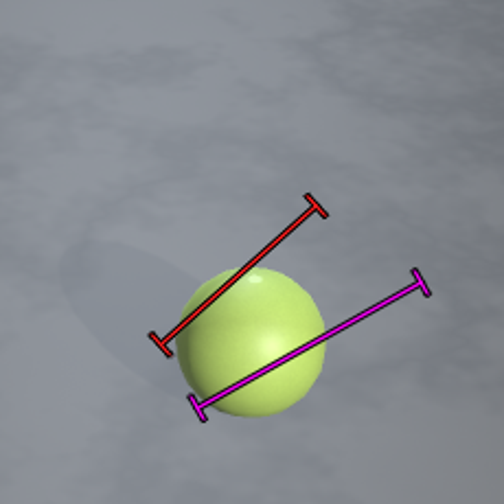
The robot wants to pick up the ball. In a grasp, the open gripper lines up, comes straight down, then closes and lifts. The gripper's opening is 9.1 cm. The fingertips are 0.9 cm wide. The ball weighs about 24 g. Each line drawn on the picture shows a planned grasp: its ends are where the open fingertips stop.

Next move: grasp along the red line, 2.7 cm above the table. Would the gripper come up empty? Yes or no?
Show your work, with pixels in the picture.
Open fingertips: (160, 344) and (316, 205)
Way in: clear.
The fingers overlap it by 1.1 cm from their tips.
They only catch its edge, so the first finger pushes it aside.
Answer: Yes
